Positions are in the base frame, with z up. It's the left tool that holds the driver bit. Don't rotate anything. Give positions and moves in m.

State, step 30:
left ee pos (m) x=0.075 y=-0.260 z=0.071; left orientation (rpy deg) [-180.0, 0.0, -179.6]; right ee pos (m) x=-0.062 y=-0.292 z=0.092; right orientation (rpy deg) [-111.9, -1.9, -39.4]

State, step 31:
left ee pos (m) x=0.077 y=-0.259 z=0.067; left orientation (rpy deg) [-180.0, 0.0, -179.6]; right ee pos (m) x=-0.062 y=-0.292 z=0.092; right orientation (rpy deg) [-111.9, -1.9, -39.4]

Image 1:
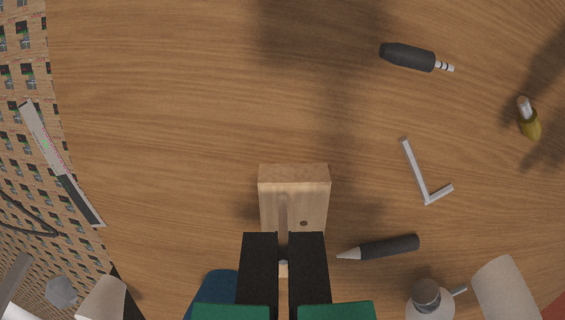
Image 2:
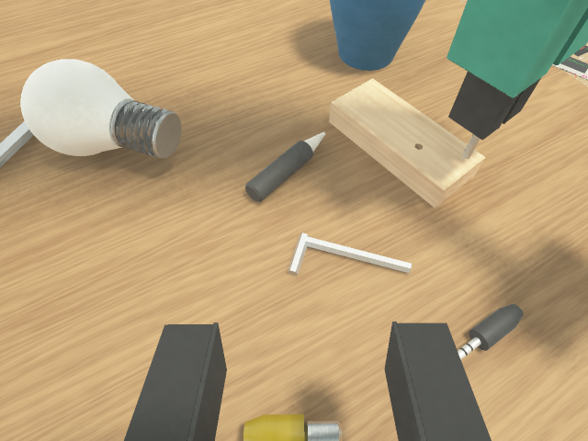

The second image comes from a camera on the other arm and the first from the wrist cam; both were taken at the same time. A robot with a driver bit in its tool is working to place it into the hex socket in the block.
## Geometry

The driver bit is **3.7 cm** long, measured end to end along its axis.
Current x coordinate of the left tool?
0.077 m

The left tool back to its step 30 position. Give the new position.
x=0.075 y=-0.260 z=0.071

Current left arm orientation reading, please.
[-180.0, 0.0, -179.6]

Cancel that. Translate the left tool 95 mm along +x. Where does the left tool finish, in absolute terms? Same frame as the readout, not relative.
x=0.172 y=-0.259 z=0.067
